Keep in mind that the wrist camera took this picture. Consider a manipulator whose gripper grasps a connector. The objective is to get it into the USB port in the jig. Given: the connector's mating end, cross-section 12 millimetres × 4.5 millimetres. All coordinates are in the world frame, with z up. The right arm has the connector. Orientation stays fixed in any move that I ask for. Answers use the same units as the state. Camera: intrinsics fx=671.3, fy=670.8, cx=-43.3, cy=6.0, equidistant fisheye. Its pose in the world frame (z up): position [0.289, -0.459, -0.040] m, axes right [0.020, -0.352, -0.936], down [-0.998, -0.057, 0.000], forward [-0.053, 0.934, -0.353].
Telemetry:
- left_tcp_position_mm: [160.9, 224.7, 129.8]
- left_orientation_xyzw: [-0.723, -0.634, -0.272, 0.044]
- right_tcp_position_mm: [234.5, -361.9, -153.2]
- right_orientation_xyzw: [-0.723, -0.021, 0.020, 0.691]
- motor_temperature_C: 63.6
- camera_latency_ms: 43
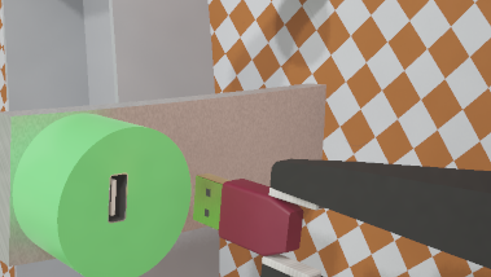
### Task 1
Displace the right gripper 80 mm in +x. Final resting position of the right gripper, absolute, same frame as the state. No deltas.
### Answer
[314.5, -361.9, -153.2]
